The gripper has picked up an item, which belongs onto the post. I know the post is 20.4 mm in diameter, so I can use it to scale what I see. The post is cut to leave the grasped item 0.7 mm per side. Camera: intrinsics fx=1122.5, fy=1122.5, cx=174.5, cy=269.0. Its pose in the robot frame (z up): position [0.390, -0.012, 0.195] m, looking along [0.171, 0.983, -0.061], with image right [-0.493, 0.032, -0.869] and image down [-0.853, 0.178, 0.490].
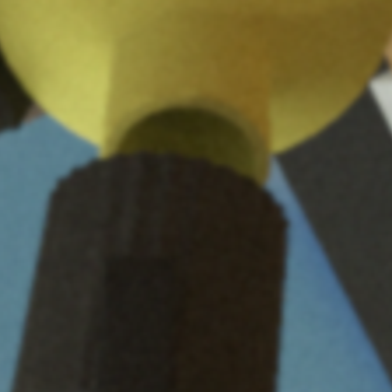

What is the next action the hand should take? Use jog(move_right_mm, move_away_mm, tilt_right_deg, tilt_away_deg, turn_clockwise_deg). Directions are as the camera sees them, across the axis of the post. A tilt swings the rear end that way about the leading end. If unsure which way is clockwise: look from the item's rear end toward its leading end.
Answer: jog(1.6, 1.4, 4, -17, 0)

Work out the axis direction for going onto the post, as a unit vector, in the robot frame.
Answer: [0.70, 0.58, -0.42]

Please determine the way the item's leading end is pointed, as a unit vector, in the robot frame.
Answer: [0.77, 0.32, -0.55]

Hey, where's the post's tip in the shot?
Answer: (185, 164)

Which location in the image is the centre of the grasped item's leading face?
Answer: (168, 221)

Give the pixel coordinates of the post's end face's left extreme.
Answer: (102, 160)

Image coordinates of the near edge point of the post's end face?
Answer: (189, 96)

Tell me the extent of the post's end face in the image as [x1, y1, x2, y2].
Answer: [102, 96, 268, 226]

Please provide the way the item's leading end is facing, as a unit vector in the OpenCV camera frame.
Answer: [0.11, -0.87, 0.48]

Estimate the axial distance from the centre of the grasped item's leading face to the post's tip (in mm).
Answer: 11.7 mm

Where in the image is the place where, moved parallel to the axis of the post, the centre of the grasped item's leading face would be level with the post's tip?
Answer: (172, 154)
